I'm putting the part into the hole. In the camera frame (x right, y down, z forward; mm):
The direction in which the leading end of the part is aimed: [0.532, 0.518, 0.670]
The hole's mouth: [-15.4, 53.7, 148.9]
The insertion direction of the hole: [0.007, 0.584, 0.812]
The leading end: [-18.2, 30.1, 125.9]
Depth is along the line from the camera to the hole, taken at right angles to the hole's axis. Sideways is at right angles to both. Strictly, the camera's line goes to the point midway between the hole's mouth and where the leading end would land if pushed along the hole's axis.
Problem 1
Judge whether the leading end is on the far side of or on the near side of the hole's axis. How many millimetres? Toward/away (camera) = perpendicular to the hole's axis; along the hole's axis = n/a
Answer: Far side, 6.3 mm
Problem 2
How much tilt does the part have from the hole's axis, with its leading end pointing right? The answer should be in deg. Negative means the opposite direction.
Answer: 28.7
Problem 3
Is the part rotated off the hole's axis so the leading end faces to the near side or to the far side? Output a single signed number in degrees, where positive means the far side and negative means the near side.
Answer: -14.3
